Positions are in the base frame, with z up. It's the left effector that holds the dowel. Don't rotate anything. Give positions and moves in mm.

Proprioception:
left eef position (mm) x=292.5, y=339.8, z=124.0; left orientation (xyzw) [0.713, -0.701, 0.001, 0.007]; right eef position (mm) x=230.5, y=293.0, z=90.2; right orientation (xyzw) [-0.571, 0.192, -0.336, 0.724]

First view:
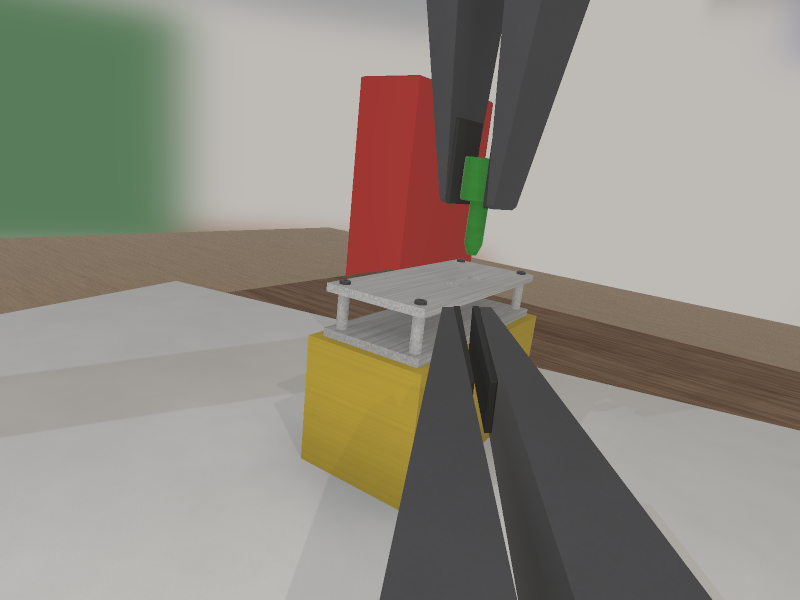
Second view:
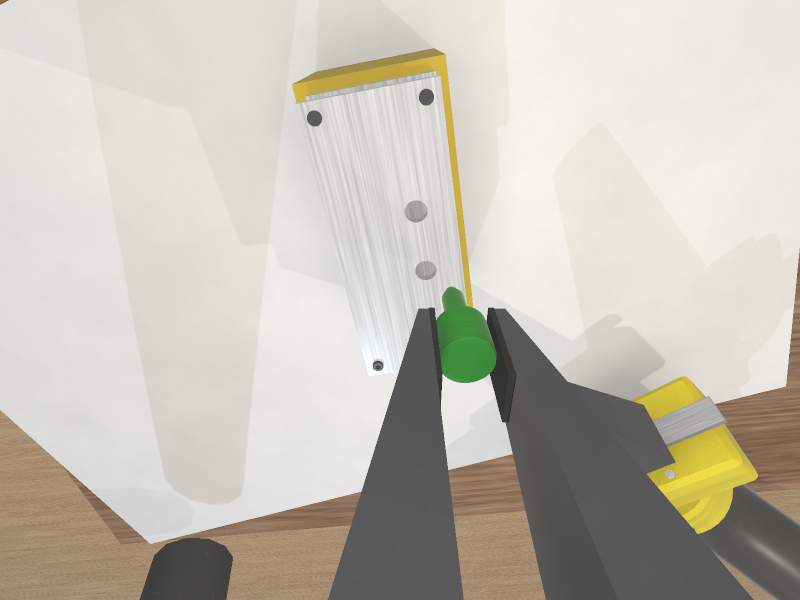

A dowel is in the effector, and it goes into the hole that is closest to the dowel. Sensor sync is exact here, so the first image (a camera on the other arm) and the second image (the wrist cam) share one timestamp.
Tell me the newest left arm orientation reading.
[0.713, -0.701, 0.001, 0.007]
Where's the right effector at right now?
x=230.5, y=293.0, z=90.2
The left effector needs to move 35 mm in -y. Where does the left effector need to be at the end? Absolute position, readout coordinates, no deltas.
x=292.5, y=304.8, z=124.0
